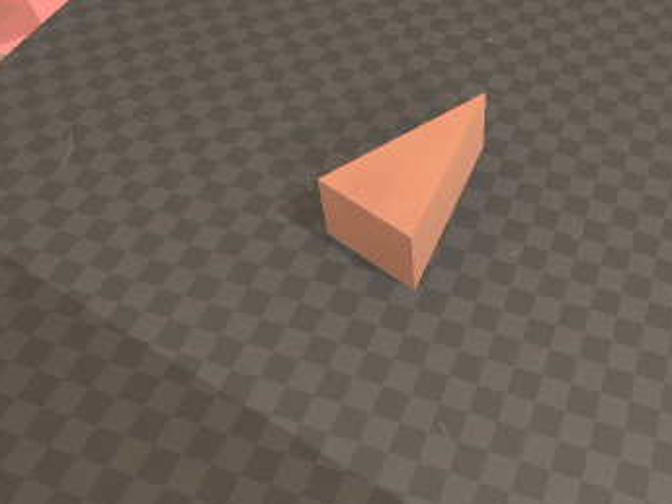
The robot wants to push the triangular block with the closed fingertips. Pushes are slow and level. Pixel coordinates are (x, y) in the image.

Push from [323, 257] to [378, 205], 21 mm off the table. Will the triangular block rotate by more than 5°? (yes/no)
no
